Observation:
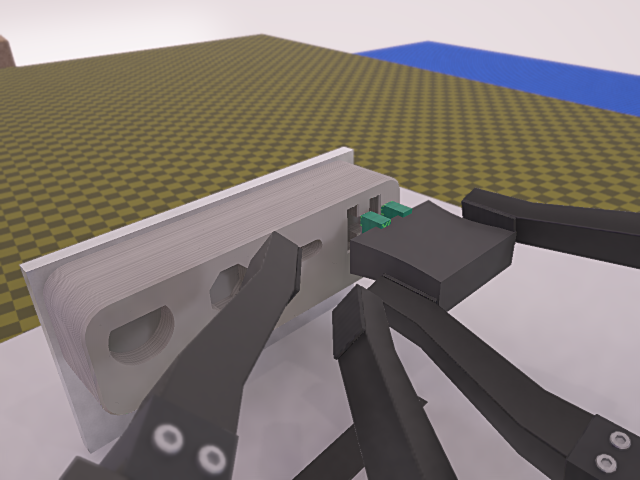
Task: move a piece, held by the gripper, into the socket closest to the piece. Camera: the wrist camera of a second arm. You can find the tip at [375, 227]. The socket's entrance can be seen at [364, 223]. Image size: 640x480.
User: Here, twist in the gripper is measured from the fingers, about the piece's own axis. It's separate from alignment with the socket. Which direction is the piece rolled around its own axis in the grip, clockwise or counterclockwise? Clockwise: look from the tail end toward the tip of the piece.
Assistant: Clockwise
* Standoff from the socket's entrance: 7 mm
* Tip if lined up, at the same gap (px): [375, 227]

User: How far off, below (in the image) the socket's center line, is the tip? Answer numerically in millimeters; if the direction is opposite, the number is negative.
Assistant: 0
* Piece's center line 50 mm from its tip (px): [467, 267]

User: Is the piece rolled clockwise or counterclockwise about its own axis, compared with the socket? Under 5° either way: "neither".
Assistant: neither
